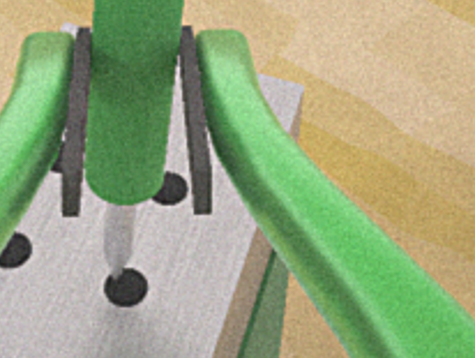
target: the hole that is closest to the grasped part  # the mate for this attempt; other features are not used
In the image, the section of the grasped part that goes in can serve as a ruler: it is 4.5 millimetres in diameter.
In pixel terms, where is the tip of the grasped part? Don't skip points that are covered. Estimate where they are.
(115,277)
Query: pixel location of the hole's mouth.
(126,287)
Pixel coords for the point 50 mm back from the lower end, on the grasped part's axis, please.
(134,52)
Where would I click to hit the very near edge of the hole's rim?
(126,307)
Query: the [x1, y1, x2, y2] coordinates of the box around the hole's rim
[103, 267, 148, 307]
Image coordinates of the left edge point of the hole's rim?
(103,288)
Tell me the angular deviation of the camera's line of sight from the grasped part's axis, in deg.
34 deg
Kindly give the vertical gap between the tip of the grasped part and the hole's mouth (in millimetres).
1.0 mm
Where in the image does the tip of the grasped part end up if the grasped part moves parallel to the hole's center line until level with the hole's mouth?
(115,280)
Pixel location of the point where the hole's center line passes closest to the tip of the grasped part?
(125,283)
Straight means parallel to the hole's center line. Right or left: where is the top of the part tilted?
right
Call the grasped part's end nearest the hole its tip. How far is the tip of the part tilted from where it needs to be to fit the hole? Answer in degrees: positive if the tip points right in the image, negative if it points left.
-4°
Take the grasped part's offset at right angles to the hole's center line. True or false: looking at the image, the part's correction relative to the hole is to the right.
True
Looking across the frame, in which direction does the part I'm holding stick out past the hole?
To the left.
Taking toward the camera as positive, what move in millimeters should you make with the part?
1.2 mm
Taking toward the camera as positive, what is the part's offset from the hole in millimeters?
-1.2 mm
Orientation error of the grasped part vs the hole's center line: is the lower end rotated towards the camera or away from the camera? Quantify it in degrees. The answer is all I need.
0 deg
